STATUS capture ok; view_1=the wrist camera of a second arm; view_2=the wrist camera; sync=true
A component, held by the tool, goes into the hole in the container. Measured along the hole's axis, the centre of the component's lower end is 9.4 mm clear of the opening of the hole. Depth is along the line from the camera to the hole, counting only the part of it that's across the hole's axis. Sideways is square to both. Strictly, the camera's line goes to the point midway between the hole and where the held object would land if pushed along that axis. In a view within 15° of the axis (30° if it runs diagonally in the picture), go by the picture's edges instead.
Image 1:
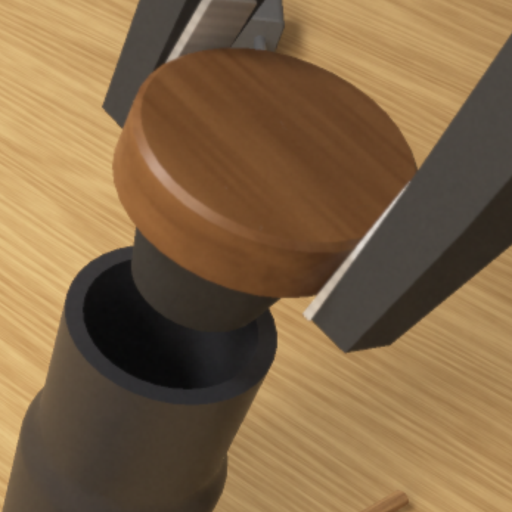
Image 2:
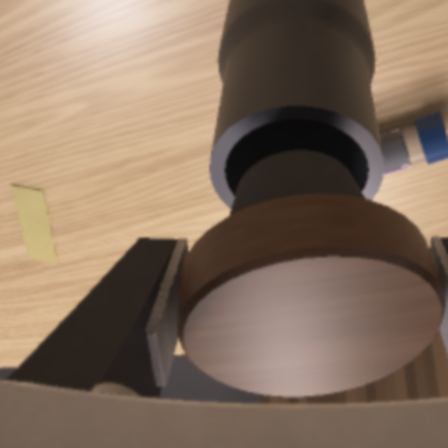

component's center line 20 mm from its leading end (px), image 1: (242, 198)
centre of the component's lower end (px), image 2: (295, 196)
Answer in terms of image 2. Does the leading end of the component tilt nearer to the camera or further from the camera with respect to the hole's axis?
further
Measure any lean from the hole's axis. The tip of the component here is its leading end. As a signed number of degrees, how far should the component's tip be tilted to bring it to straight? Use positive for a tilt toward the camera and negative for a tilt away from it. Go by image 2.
+3°
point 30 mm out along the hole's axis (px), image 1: (214, 196)
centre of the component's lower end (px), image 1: (198, 277)
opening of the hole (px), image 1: (169, 319)
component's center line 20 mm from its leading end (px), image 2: (306, 276)
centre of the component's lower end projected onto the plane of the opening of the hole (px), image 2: (296, 163)
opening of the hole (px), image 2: (296, 175)
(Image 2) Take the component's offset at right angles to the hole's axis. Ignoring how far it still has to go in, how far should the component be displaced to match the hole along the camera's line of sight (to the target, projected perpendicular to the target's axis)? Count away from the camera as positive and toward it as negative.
+3.4 mm
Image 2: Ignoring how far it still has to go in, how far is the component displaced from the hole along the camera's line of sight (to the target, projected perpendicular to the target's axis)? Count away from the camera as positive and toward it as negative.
-3.4 mm
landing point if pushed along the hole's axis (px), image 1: (184, 312)
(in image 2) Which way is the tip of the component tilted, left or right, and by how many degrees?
Left, 5 degrees
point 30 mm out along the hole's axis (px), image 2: (296, 293)
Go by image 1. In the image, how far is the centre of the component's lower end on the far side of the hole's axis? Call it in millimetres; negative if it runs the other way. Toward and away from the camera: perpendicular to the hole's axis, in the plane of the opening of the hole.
2.7
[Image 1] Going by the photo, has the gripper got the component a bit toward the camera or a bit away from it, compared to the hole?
A bit away from the camera, 2.7 mm.
